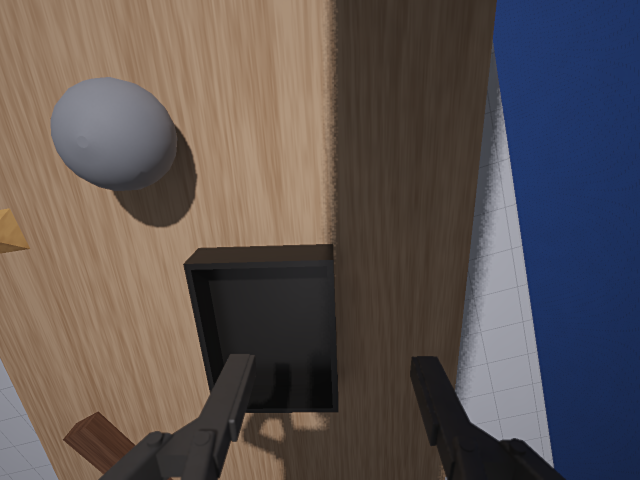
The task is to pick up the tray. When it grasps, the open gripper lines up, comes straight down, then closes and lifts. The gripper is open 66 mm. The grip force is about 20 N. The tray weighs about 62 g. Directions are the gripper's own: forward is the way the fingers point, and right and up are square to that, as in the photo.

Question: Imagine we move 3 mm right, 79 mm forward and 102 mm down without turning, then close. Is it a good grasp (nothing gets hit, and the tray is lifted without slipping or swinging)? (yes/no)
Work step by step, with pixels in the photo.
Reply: Open fingertips: [292, 399] and [380, 401]
Their height above the table: 14 mm
Way in: a finger hits the tray at [290, 407].
Answer: no
